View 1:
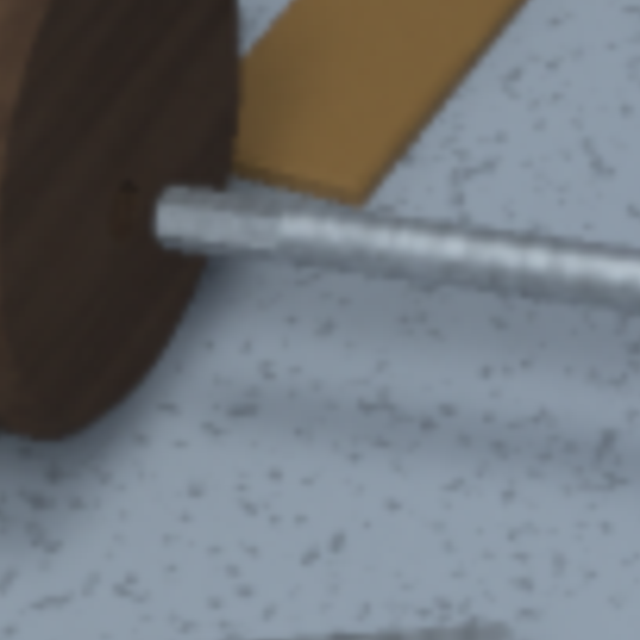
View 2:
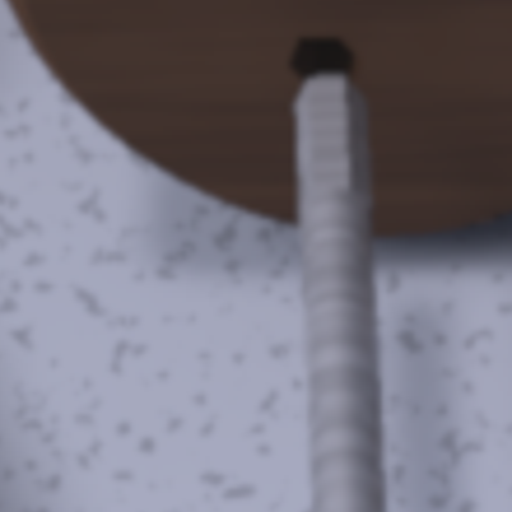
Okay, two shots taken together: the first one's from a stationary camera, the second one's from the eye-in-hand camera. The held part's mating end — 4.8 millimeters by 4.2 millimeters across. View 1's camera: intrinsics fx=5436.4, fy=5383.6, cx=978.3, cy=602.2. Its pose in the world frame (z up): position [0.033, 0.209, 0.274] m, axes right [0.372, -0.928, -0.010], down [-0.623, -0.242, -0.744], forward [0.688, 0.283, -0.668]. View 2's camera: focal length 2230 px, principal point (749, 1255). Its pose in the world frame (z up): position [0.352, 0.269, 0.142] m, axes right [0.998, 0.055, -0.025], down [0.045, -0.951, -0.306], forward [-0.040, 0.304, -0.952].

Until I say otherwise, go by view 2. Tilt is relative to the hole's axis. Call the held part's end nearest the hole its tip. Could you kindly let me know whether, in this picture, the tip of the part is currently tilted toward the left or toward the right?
The tip is tilted toward the left.
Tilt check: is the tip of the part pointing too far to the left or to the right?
left
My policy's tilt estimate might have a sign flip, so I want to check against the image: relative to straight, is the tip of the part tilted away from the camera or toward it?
The tip is tilted away from the camera.
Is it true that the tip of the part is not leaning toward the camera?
Yes
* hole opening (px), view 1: (123, 212)
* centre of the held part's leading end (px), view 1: (163, 216)
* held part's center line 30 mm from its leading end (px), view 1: (541, 267)
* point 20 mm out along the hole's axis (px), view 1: (365, 262)
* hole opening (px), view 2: (325, 63)
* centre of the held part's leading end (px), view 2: (331, 98)
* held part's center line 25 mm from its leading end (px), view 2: (344, 395)
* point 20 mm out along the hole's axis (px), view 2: (308, 298)
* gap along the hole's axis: 3.1 mm
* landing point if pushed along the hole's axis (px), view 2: (333, 63)
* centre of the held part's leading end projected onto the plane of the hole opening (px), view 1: (127, 208)
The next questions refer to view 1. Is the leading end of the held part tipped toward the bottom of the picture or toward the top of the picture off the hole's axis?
down
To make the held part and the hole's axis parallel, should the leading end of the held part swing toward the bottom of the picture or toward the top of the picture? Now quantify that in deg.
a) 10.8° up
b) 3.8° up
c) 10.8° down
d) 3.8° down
b
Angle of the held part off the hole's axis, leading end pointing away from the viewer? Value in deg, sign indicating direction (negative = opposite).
-3.9
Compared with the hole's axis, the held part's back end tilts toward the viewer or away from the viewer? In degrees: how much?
away, 3.9°
